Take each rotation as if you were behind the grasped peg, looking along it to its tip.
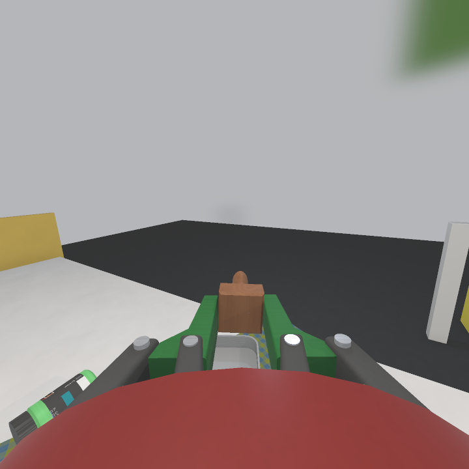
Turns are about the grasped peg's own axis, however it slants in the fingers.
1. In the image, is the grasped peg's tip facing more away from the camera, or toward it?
away
